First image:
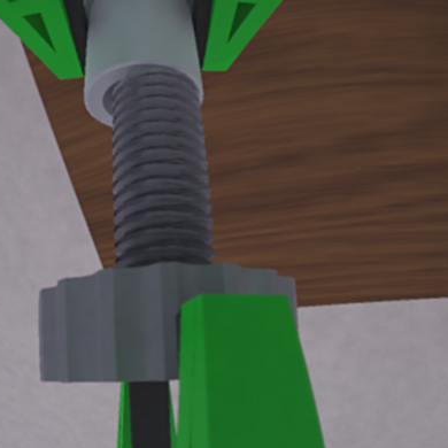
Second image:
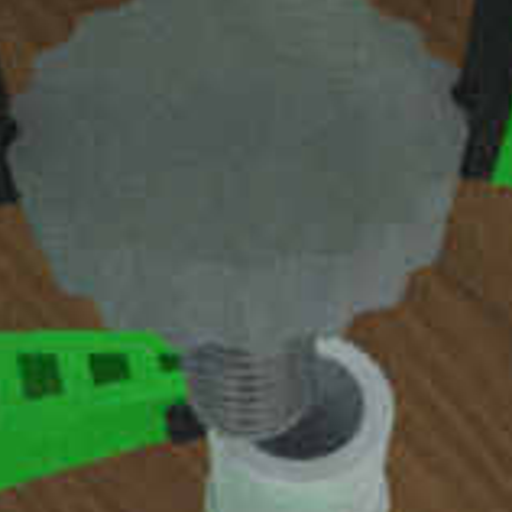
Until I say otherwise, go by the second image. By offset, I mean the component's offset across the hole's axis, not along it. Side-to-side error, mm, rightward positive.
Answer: -4.5 mm

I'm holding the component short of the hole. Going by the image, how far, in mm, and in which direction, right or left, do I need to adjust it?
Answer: 4.5 mm, right
